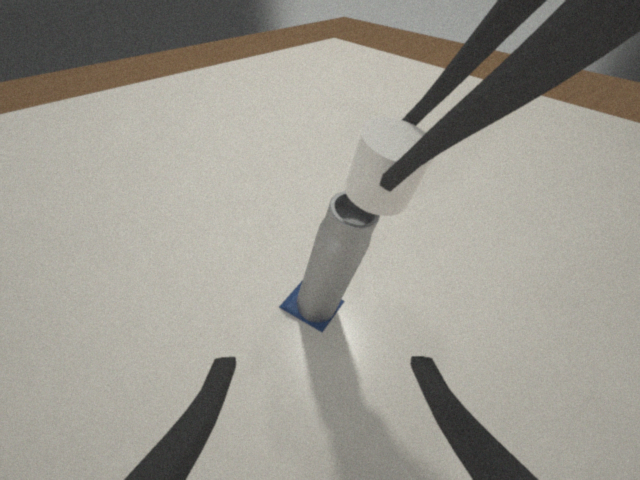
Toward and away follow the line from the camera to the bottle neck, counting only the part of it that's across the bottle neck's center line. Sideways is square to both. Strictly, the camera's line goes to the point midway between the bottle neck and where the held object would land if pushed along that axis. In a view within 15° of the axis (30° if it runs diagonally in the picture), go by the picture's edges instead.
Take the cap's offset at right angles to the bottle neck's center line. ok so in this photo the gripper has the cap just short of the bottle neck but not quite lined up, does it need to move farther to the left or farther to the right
farther to the left
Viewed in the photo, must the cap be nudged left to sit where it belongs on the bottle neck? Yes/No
Yes
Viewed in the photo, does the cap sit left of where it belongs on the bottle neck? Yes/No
No
